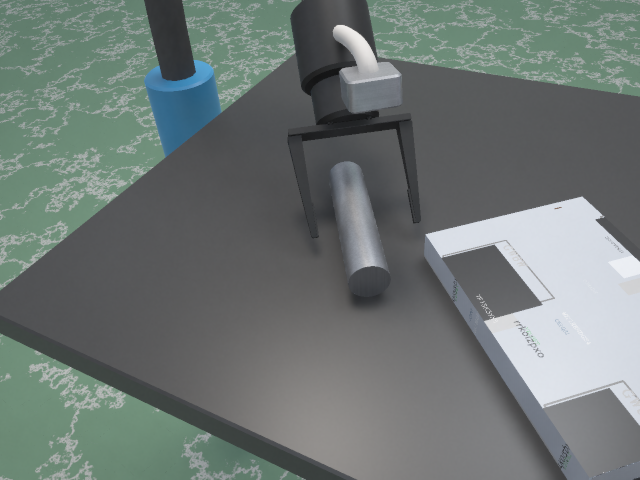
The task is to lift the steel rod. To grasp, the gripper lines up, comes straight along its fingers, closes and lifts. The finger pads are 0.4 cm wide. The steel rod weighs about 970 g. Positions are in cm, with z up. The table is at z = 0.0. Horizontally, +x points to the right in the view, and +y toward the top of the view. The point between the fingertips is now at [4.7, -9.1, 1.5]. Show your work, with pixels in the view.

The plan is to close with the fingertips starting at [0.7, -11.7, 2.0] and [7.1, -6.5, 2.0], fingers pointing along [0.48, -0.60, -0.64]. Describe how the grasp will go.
Open fingertips: [319, 248] and [392, 205]
Their height above the table: 2.0 cm
Way in: clear.
The fingers overlap it by 2.4 cm from their tips.
They meet a corner or a slope.
That's too steep for friction to hold.
Answer: It slips out of the fingers as they lift.
